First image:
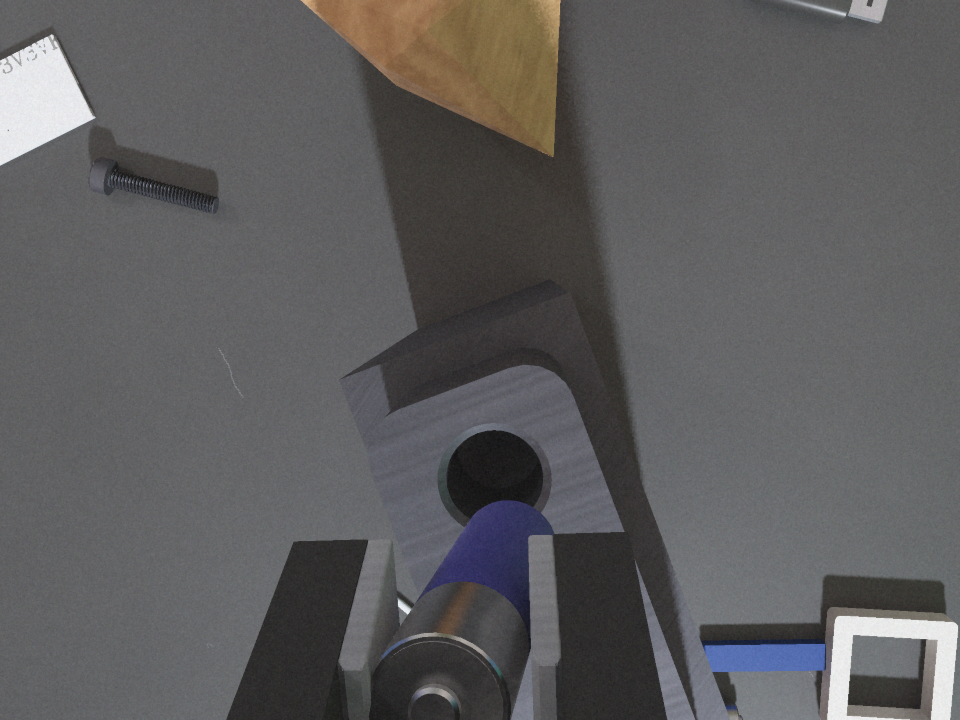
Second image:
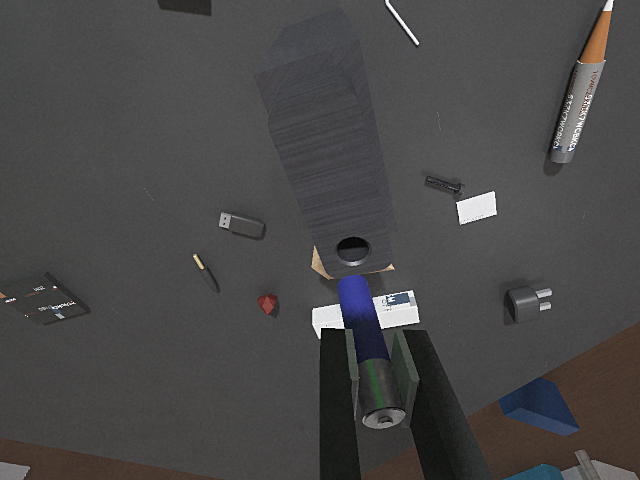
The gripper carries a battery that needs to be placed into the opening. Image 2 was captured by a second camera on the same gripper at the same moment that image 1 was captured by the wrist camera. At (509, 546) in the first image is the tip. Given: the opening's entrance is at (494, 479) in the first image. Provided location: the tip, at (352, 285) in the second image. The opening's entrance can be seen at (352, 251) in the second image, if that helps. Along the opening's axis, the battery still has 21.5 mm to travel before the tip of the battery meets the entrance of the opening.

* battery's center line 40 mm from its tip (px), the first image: (446, 685)
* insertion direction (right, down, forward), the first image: [0.04, -0.09, 1.00]
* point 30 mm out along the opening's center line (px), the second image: (359, 311)
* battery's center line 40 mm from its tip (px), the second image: (380, 402)
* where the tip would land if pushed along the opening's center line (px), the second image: (348, 245)
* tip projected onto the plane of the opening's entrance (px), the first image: (511, 503)
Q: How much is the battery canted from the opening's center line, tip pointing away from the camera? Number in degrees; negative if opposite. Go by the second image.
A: -1
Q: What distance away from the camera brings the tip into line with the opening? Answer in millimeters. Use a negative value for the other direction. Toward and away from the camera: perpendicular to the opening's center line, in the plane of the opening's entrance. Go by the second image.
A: 3
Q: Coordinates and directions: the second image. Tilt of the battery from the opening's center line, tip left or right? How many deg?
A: left, 6 deg
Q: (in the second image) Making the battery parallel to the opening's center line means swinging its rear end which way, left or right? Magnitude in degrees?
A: left, 6 deg
